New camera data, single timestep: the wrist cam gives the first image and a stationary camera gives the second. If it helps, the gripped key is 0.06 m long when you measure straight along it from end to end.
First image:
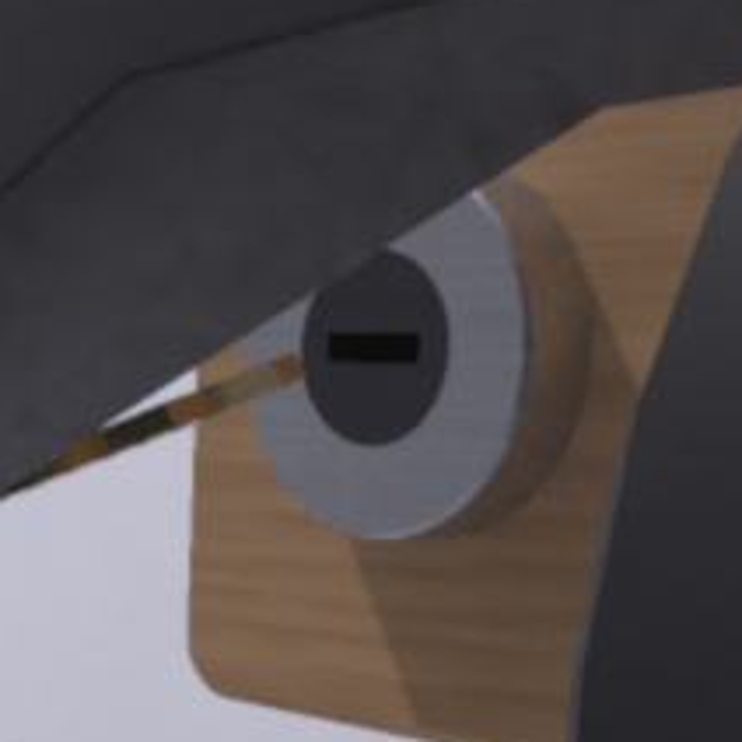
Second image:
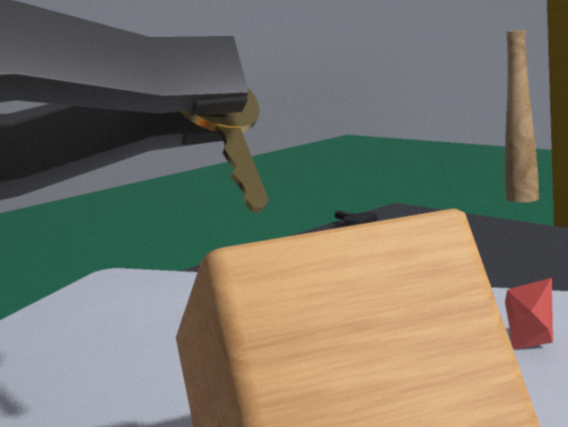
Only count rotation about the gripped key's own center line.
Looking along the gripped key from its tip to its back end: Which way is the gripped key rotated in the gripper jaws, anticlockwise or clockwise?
Clockwise
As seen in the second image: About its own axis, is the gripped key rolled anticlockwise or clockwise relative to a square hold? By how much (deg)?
Clockwise, 15.0°
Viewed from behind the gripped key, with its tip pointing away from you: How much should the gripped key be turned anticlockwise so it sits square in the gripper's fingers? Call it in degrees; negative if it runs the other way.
-15.0
